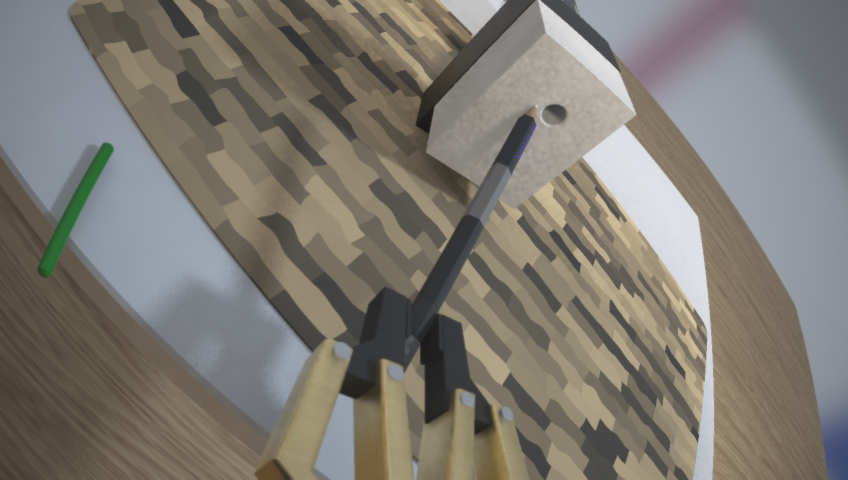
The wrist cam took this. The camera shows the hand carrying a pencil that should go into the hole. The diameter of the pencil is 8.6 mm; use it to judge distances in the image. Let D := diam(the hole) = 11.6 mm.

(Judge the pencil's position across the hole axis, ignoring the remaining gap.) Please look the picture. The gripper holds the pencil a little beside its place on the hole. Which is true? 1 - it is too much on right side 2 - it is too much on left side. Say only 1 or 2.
2
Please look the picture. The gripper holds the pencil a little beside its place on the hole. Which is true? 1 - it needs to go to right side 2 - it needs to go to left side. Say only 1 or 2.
1
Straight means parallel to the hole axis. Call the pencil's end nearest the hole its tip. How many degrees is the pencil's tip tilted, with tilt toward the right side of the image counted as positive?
21.5°
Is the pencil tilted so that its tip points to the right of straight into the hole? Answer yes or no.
yes
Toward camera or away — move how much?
8 mm away from the camera.
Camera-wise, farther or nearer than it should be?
Nearer
